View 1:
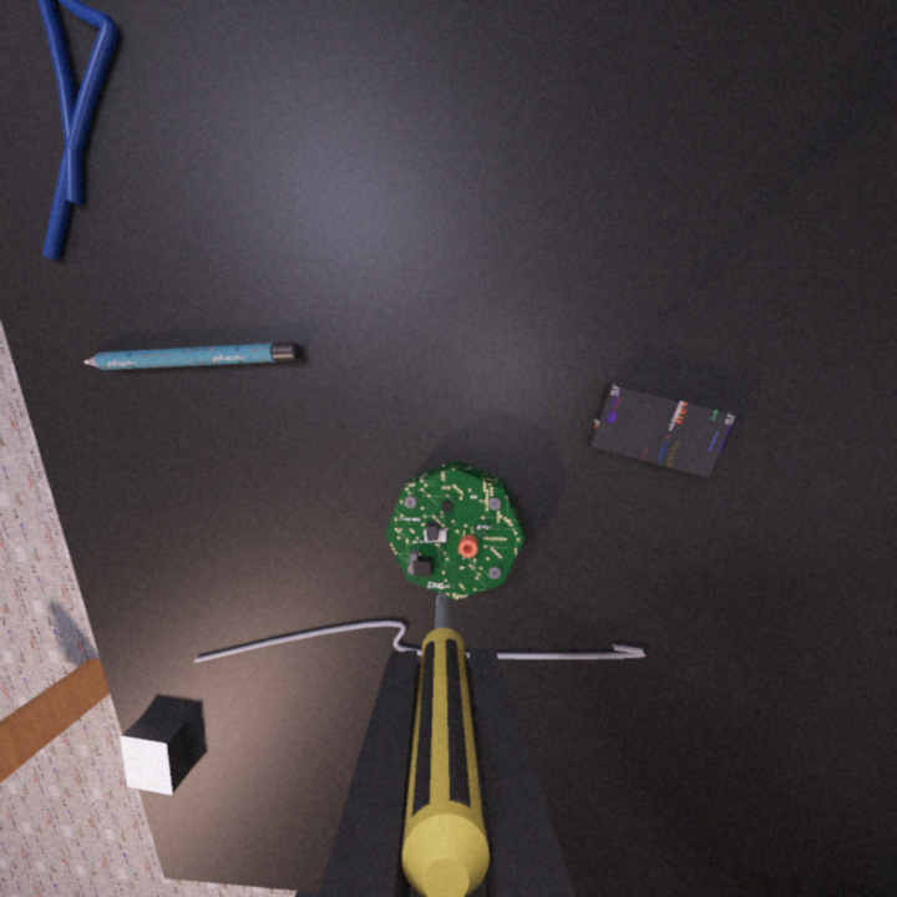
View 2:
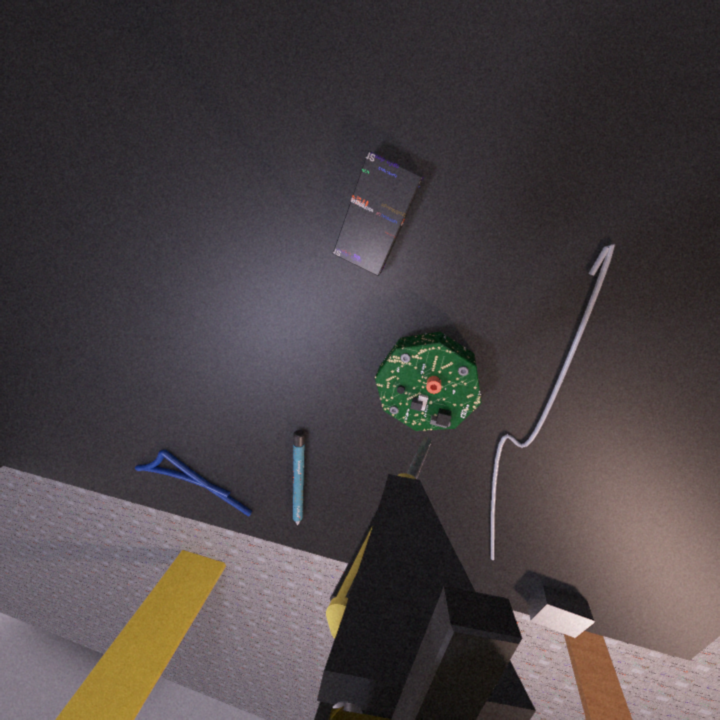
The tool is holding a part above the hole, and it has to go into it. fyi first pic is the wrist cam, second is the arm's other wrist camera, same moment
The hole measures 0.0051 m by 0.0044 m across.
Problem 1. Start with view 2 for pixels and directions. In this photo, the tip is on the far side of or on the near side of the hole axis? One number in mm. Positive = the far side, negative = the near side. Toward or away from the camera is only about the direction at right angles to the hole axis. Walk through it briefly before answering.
View 2: tip at (427, 440), hole at (433, 387)
View 1: tip at (442, 597), hole at (467, 549)
Let g be the gap along the axis, d the offset away from view 2's camera, and s the offset to the right in view 2
s ≈ -1.1 mm
In view 2 it looks 27.5 mm out along the axis: 0.52 g + 0.85 d = 27.5
In view 1 it looks -5.9 mm across the axis (right is positive): -0.94 d + 0.35 s = -5.9
Solving: g = 43.3 mm, d = 5.9 mm
Answer: 5.9
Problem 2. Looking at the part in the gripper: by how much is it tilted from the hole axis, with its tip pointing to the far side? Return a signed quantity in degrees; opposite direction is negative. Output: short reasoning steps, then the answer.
Tip at (427, 440)
30 mm back along its center line: (412, 474)
If it were straight, that would be at (423, 486)
The difference has a component of 9.1 px to the near side
At about 1.66 px/mm, that's 9.1 / 1.66 = 5.5 mm
Its rear end leans asin(5.5 / 30) = 11° that way, so its tip points to the far side
Answer: 11
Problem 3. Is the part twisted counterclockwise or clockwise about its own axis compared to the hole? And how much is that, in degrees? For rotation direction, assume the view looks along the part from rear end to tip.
Can't tell exactly from this view: probably between 21 degrees clockwise and 9 degrees counterclockwise. I'd look again from closer, or from another side.
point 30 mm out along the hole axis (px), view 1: (461, 581)
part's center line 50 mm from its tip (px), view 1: (443, 671)
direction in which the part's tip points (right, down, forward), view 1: [-0.02, 0.01, 1.00]
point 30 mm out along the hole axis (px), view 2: (431, 416)
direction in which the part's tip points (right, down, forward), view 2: [0.40, -0.26, 0.88]
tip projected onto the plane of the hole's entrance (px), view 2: (431, 395)
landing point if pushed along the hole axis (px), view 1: (455, 548)
